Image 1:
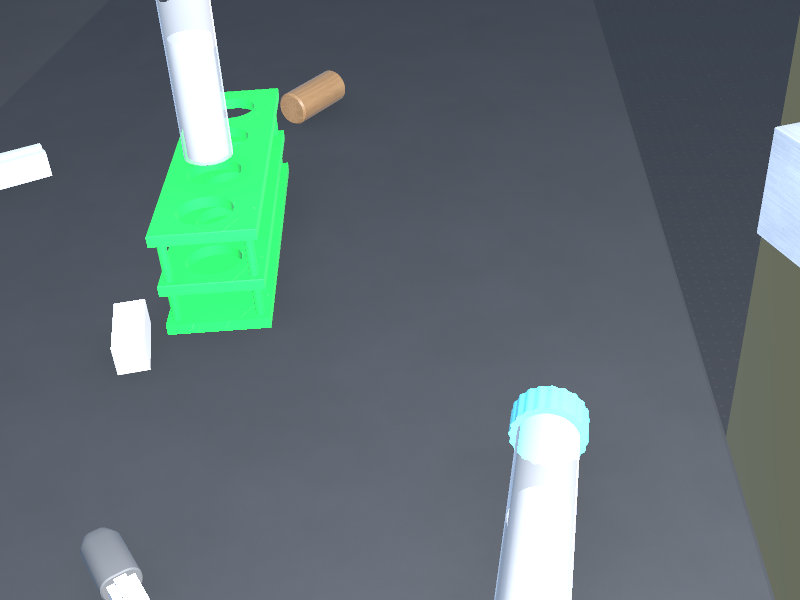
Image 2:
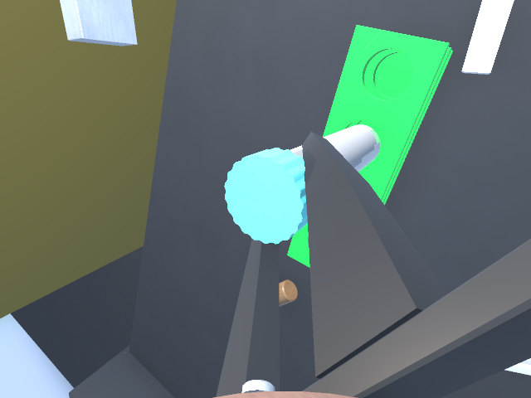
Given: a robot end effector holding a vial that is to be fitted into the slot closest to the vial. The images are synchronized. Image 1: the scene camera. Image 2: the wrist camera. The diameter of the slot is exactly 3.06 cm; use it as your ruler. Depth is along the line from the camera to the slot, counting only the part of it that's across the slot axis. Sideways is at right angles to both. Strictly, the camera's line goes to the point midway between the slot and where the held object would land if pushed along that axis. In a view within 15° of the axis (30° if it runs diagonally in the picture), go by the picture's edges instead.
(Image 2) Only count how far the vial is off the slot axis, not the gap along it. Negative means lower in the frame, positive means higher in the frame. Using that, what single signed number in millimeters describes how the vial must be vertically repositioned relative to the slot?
+1 mm
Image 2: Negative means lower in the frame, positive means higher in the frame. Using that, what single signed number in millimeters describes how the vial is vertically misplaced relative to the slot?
-1 mm
